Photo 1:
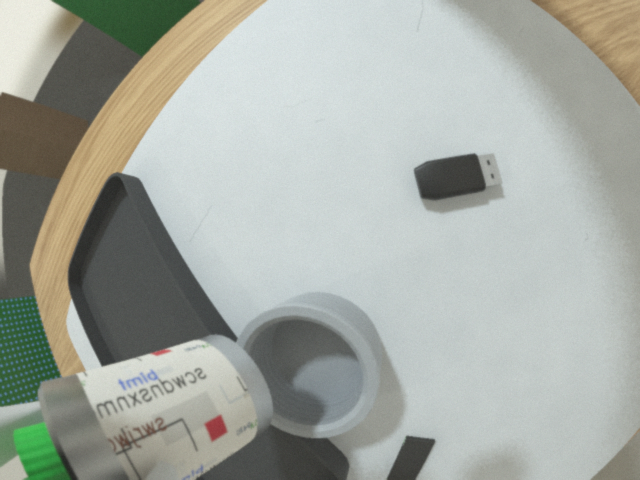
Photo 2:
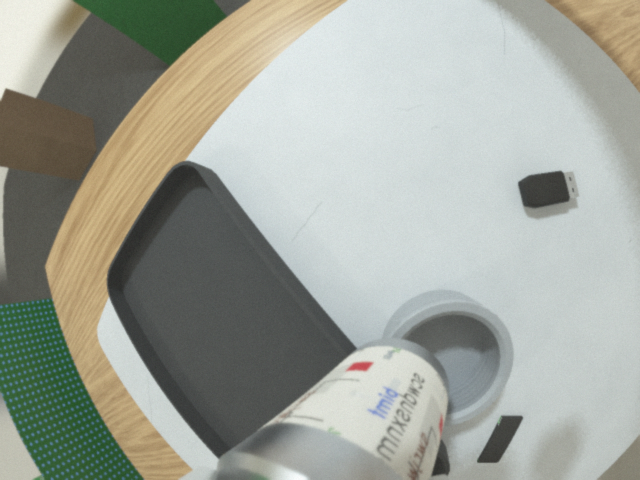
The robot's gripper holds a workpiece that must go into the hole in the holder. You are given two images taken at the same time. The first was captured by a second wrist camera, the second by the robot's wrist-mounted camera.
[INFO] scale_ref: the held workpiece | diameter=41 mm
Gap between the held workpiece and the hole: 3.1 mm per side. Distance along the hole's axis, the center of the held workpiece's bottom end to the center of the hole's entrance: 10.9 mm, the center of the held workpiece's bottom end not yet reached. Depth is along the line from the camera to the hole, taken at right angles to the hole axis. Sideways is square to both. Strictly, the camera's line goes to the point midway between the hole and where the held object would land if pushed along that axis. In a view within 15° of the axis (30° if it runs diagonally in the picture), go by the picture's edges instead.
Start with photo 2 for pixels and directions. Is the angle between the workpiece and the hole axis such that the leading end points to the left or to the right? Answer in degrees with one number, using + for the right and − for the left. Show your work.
Leading end at (394, 386)
30 mm back along its center line: (364, 436)
If it were straight, that would be at (393, 437)
The difference has a component of 28.3 px to the left
At about 3.61 px/mm, that's 28.3 / 3.61 = 7.8 mm
Its tail end leans asin(7.8 / 30) = 15° that way, so its leading end points to the right
Answer: 15
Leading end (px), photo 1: (234, 384)
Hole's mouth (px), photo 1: (300, 379)
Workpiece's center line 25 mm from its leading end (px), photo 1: (179, 411)
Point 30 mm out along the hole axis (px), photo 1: (266, 423)
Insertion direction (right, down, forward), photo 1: [0.23, -0.01, 0.97]
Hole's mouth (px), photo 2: (449, 371)
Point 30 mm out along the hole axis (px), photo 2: (466, 411)
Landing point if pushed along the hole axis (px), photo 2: (394, 374)
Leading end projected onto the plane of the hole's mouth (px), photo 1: (247, 373)
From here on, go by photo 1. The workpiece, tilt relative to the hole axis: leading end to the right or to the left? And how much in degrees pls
10 deg right
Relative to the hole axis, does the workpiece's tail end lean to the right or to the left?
Left
